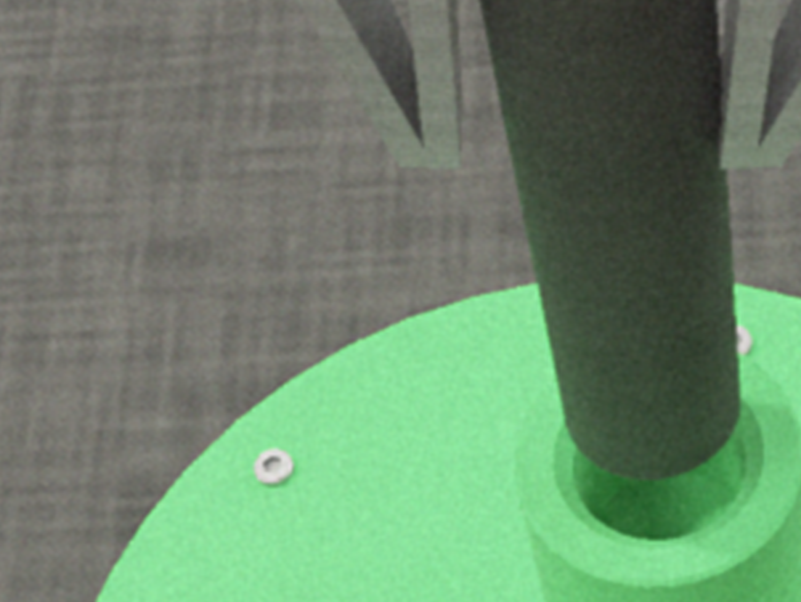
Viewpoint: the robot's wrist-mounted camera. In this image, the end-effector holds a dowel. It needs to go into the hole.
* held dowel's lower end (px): [651, 401]
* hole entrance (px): [658, 454]
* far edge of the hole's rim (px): [648, 380]
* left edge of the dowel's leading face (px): [563, 414]
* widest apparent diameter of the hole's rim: 176 px
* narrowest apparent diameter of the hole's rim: 151 px
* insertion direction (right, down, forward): [0.10, 0.43, 0.90]
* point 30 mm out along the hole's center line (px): [627, 220]
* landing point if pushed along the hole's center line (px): [658, 453]
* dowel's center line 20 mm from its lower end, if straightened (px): [631, 241]
